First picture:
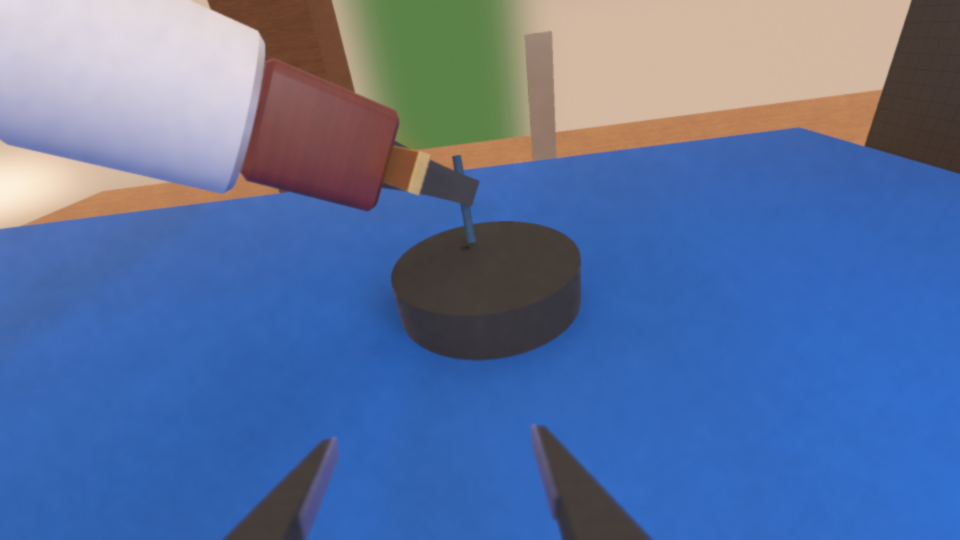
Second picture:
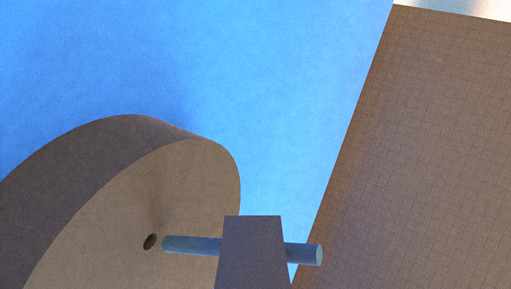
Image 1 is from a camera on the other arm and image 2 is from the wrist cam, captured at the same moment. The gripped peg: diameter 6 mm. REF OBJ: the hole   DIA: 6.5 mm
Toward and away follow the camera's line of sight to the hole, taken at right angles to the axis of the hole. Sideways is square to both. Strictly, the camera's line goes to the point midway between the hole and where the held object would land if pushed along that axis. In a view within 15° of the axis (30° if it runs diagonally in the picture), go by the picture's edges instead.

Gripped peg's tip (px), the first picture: (471, 242)
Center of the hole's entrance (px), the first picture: (464, 248)
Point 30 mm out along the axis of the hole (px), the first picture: (457, 205)
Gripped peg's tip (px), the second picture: (167, 243)
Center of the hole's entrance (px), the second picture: (150, 241)
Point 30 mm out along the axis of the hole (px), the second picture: (219, 283)
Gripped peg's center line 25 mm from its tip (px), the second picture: (226, 248)
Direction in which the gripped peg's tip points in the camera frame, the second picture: [-0.89, 0.07, 0.45]
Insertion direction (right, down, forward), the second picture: [-0.85, -0.33, 0.41]
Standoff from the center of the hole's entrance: 3.5 mm
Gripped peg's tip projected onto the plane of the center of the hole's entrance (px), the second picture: (159, 239)
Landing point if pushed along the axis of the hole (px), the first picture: (472, 247)
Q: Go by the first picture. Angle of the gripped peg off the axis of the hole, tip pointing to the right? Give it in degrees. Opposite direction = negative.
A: 1
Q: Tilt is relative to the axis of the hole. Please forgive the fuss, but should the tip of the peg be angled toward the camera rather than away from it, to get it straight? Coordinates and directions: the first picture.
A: No
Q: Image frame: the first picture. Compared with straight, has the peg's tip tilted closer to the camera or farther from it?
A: Closer to the camera.
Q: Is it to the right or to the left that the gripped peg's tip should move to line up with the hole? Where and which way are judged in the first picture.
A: Left
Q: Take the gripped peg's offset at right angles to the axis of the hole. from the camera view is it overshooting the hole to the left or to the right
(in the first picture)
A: to the right
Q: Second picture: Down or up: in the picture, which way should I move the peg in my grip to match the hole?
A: down
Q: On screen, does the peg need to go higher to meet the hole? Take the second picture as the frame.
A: No
